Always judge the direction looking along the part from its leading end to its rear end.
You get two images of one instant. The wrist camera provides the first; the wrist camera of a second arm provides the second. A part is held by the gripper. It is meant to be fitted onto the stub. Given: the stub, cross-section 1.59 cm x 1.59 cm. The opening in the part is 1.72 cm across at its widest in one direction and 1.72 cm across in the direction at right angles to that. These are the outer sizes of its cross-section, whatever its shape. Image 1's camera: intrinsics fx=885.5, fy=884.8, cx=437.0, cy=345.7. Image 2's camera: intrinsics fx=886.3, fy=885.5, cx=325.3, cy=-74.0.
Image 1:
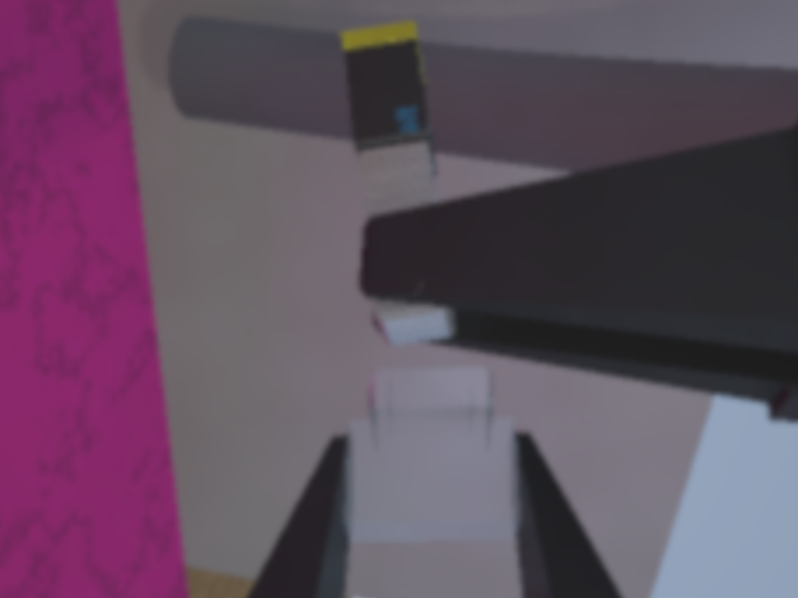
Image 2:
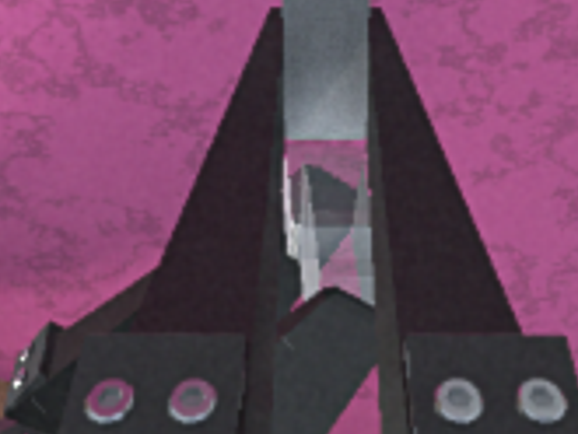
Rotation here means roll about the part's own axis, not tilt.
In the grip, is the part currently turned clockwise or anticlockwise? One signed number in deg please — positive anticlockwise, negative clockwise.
0
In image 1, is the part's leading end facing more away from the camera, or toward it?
Away
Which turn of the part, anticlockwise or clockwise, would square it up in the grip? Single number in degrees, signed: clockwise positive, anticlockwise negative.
0
